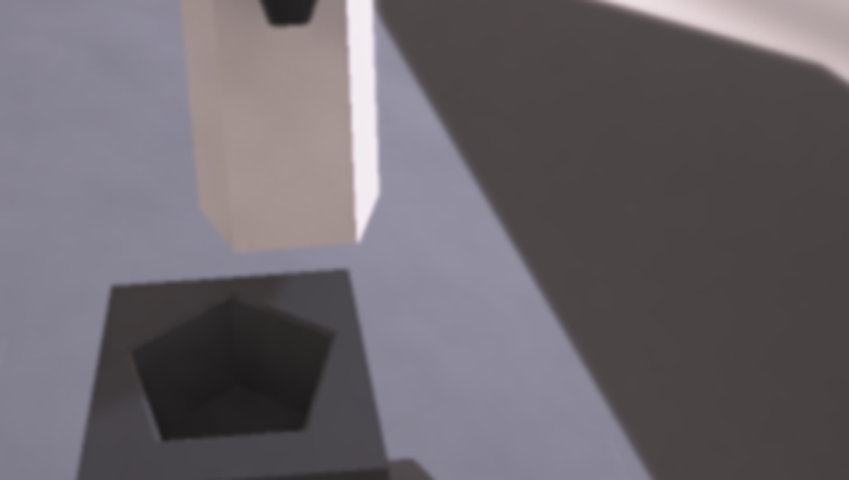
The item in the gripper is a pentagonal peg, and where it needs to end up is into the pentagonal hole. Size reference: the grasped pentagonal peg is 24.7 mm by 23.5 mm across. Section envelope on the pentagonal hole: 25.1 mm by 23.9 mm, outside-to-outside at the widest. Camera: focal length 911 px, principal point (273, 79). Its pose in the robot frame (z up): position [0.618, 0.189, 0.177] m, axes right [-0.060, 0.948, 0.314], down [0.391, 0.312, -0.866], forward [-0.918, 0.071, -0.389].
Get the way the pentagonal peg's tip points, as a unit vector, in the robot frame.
[0.12, 0.38, -0.92]
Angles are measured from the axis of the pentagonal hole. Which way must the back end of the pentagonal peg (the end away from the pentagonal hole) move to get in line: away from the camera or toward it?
Toward it
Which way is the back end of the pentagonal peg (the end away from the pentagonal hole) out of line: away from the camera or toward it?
Away from the camera
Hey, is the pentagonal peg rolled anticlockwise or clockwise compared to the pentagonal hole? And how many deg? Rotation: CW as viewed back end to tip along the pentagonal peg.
anticlockwise, 0.1 degrees
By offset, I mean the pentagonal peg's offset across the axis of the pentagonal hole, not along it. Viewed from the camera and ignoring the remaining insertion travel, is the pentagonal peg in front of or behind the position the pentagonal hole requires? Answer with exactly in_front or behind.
behind
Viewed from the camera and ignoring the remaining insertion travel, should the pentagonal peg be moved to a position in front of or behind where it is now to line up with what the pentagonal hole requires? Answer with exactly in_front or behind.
in_front
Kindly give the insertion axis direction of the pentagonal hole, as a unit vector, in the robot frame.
[-0.03, 0.36, -0.93]
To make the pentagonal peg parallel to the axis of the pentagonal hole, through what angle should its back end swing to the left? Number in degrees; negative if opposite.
-0.3
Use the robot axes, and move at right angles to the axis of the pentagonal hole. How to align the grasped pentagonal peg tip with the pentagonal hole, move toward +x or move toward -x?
+x
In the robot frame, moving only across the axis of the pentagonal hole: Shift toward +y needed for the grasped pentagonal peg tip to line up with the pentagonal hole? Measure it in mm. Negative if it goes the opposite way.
-6.1
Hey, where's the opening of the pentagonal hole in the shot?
(231, 363)
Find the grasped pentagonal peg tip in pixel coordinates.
(290, 212)
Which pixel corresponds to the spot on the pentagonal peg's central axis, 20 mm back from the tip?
(281, 68)
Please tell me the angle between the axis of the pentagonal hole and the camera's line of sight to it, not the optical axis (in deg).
48.1 degrees
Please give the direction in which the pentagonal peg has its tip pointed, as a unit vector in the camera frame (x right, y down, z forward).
[0.06, 0.96, 0.27]
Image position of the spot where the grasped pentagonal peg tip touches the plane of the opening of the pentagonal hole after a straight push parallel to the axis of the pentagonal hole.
(293, 268)
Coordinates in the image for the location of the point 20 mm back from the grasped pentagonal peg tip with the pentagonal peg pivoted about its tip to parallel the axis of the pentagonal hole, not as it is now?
(284, 76)
